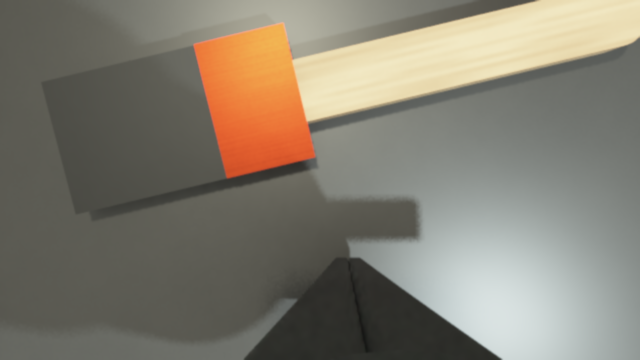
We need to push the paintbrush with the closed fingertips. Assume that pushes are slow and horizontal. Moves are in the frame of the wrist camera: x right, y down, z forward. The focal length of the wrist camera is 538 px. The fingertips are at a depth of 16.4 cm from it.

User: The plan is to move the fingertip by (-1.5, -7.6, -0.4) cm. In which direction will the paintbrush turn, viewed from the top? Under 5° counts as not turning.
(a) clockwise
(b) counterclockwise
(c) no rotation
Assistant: c

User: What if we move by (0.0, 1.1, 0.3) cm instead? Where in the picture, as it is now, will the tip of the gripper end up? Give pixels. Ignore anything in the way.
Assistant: (347, 316)

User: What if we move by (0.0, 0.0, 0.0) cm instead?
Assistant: (347, 284)
